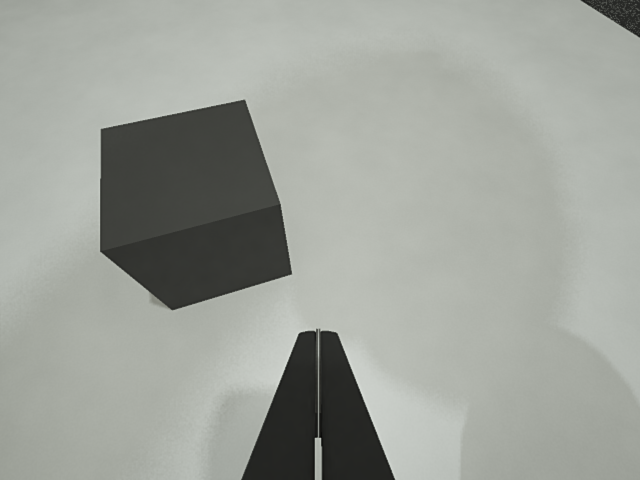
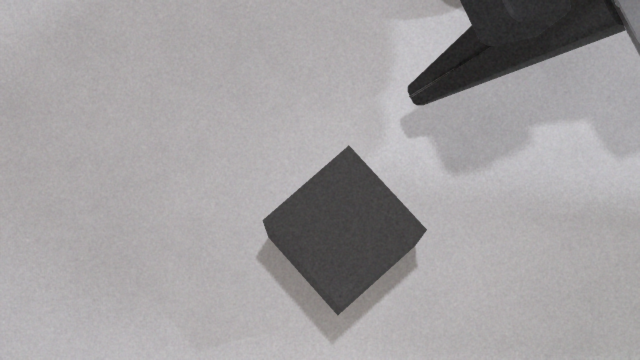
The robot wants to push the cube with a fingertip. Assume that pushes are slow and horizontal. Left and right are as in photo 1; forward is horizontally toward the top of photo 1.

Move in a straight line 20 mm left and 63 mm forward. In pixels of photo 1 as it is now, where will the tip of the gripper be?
(269, 183)

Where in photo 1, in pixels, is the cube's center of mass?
(207, 209)

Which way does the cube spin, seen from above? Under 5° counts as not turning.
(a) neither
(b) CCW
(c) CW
b
